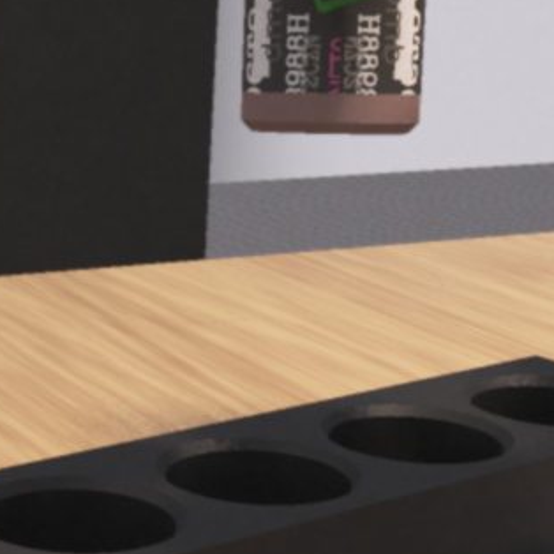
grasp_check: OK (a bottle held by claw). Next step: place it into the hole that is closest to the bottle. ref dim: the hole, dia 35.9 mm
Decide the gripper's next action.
Tilt the bottle's back end 7° toward the viewer, pivoting on its leading end. Shift the bottle 9 mm to the left and 5 mm away from the viewer. Then push it straight in.
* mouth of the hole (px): [258, 469]
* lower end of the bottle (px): [328, 132]
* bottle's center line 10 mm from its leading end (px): [331, 75]
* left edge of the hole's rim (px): [166, 463]
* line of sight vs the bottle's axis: 89°
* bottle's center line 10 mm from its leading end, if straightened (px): [332, 76]
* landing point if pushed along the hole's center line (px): [304, 480]
